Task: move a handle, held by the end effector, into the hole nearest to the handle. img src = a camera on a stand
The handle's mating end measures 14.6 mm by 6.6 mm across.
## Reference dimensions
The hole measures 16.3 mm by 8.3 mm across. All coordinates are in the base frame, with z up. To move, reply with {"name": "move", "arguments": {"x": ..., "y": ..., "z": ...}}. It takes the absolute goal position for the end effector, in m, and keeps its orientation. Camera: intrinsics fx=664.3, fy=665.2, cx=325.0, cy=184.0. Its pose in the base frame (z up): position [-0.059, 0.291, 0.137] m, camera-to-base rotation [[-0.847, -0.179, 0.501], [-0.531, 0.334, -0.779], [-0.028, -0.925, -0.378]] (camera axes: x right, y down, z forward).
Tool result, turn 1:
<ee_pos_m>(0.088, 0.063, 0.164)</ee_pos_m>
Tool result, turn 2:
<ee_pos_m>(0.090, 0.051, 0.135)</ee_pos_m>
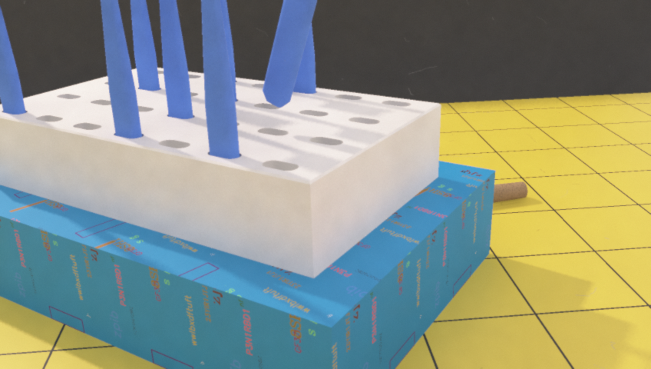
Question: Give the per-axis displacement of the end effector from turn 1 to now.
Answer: (0.002, -0.012, -0.029)

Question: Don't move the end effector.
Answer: {"name": "move", "arguments": {"x": 0.090, "y": 0.051, "z": 0.135}}
